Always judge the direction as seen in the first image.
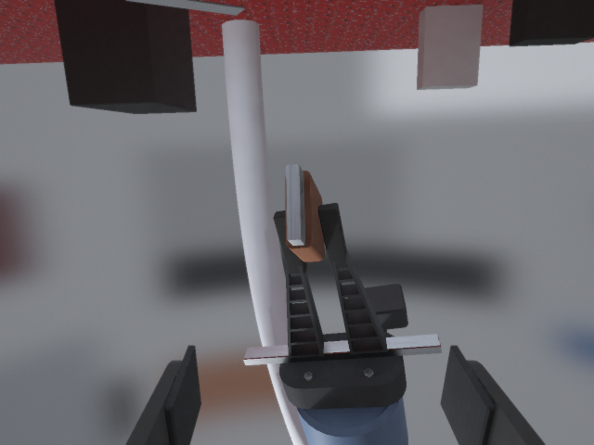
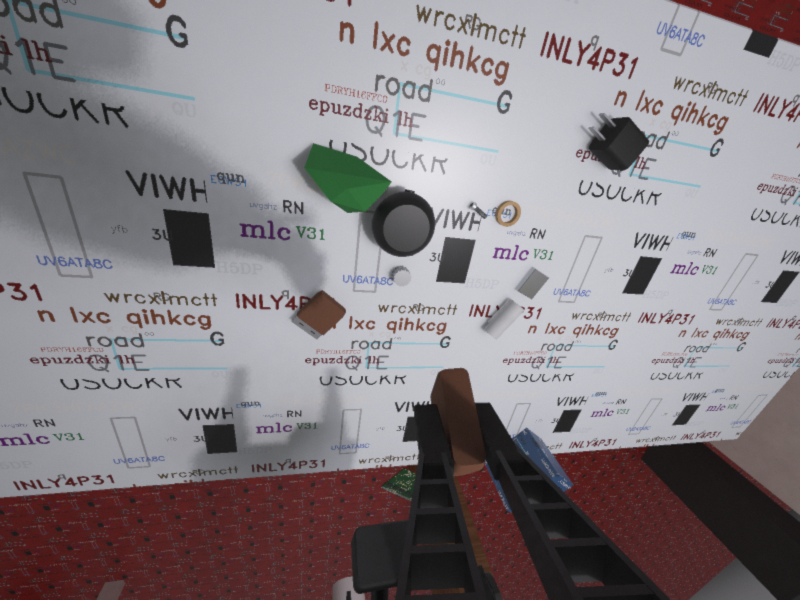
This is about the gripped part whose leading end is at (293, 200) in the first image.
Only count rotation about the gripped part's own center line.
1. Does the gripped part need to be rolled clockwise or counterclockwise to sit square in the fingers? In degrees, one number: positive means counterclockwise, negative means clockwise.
3
